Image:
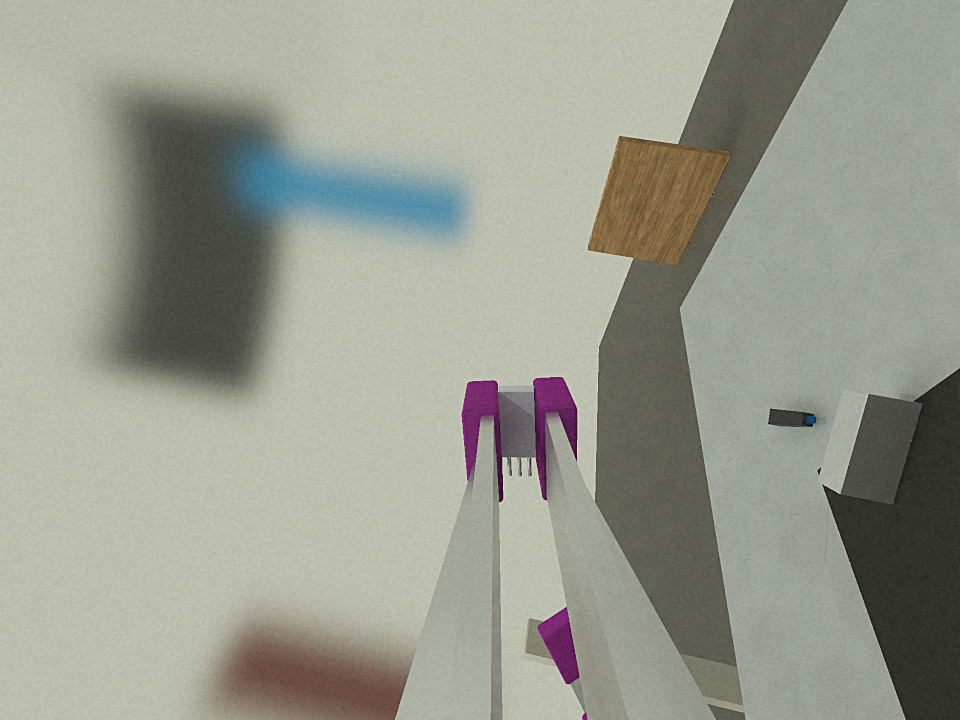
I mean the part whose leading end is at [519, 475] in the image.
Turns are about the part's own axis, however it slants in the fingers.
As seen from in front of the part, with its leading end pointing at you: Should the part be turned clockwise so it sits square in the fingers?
yes
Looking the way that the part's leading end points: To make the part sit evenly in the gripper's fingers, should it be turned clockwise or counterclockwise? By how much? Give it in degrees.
6° counterclockwise
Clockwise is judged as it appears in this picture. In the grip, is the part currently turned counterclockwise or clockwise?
clockwise
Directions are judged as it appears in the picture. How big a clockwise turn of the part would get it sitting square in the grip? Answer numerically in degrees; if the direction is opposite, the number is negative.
-6
